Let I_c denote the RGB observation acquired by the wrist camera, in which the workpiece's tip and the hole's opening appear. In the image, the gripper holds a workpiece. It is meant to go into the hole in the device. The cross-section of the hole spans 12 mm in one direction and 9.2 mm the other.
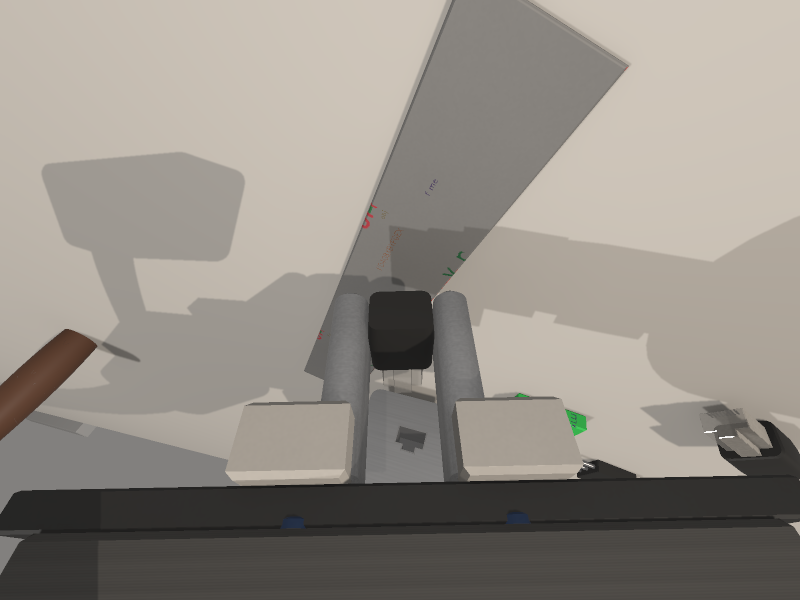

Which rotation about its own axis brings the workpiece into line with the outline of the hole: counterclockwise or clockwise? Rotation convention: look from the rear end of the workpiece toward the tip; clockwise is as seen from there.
clockwise
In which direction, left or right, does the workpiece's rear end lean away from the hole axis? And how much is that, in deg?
0.3° left
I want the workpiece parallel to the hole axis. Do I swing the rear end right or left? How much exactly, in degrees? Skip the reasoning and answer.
0.3° right
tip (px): x=402, y=376
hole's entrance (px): x=410, y=437
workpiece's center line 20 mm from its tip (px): x=401, y=341
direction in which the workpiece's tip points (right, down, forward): [0.02, 0.65, 0.76]
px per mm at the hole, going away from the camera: 2.4
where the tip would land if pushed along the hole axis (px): x=403, y=436
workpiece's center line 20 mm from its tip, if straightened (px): x=401, y=340
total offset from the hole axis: 3.1 mm
